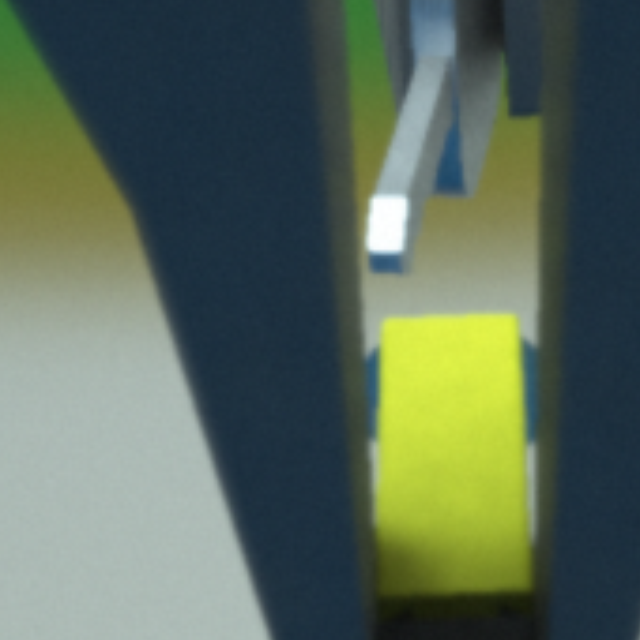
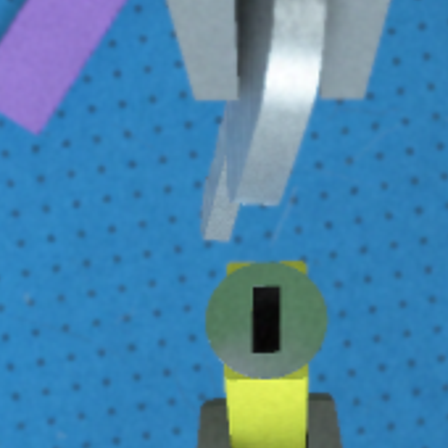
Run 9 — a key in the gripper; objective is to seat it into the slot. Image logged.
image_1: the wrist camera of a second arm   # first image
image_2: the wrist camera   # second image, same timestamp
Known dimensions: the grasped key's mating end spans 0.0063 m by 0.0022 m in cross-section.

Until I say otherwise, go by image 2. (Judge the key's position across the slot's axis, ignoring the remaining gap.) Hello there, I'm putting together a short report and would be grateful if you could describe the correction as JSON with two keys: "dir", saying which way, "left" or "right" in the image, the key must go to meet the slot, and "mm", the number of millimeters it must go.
{"dir": "right", "mm": 5}

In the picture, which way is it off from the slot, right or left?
left

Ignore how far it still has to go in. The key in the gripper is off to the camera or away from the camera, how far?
Away from the camera, 2 mm.

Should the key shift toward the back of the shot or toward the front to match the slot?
Toward the front

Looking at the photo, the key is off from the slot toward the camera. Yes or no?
No

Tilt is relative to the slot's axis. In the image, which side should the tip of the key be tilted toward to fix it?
Right

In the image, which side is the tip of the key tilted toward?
Left
